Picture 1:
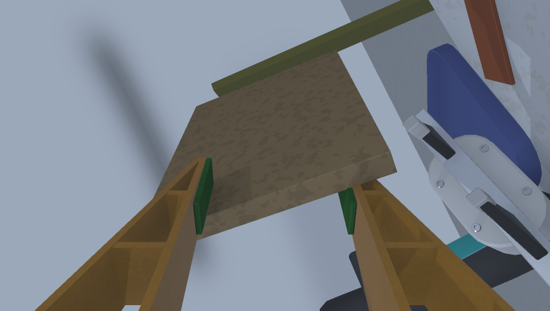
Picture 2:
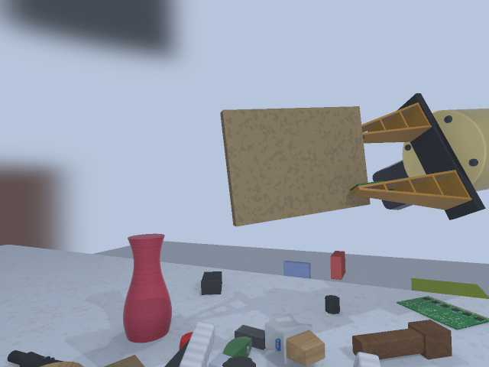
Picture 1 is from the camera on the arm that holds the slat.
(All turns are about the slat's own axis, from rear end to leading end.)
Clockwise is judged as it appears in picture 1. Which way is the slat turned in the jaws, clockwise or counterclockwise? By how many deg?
23° counterclockwise
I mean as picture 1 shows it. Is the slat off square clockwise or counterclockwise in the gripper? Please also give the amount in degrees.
23° counterclockwise
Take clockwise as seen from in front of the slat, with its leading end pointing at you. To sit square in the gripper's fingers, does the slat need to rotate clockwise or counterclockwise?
Counterclockwise
